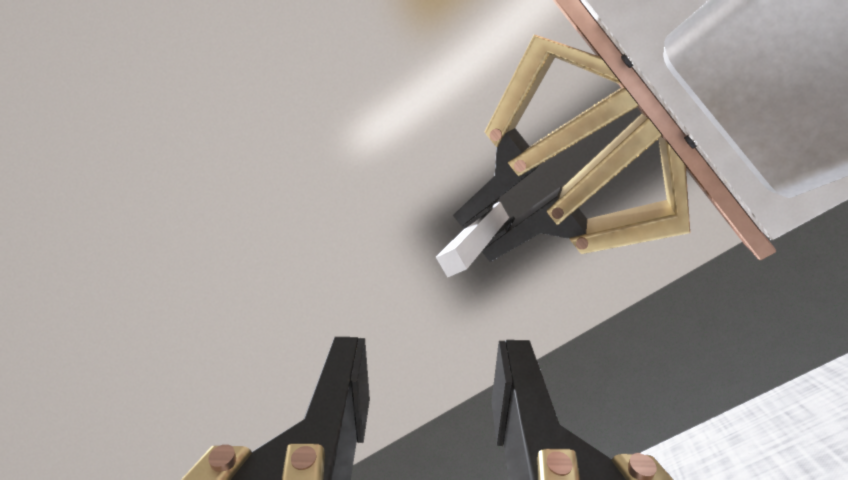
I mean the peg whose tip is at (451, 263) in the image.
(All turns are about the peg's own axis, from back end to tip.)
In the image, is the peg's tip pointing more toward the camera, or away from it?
Toward
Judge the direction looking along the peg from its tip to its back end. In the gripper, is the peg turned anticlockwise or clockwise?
Clockwise
